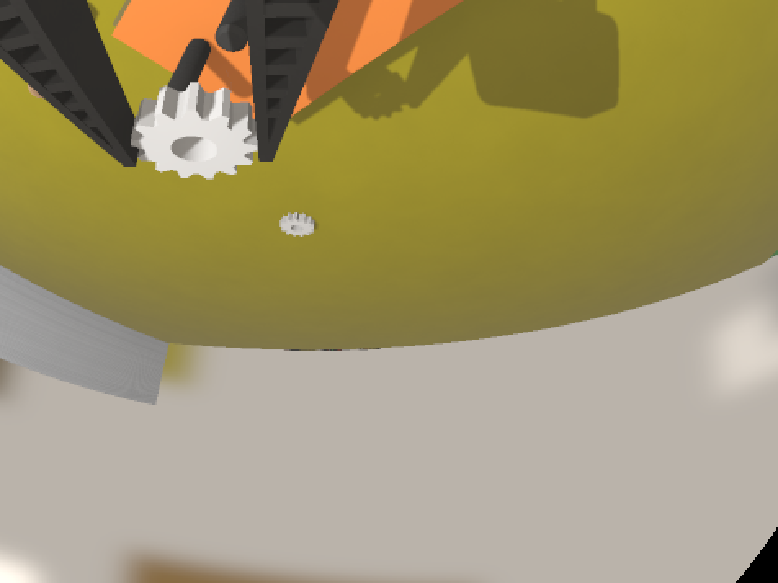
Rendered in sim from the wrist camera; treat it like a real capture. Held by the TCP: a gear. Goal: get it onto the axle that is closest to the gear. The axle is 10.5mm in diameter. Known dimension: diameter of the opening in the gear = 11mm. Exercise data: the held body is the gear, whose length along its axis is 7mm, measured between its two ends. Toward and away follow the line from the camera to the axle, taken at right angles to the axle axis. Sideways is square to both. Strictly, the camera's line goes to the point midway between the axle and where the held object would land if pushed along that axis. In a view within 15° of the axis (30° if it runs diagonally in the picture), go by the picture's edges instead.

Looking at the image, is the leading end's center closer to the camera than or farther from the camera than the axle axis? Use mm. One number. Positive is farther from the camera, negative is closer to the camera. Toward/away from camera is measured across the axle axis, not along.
-0.8
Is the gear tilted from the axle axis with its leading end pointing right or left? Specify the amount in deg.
11° left
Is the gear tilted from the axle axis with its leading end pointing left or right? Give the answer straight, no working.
Left
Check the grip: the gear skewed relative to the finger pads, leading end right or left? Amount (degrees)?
0°
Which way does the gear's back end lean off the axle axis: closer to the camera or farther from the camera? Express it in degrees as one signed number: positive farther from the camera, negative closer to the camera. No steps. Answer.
4
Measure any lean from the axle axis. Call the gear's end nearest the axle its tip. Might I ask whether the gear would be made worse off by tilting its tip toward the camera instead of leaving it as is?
Yes
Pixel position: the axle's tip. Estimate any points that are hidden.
[229, 41]
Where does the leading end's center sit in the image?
[196, 123]
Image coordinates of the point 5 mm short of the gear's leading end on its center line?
[195, 140]
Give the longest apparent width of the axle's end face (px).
23
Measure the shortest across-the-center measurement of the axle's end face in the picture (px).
19
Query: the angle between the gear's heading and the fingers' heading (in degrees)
90
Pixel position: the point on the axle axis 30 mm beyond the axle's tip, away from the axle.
[204, 106]
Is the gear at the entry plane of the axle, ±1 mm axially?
No
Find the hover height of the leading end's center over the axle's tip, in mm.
36.8
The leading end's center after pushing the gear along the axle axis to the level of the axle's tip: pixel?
[229, 38]
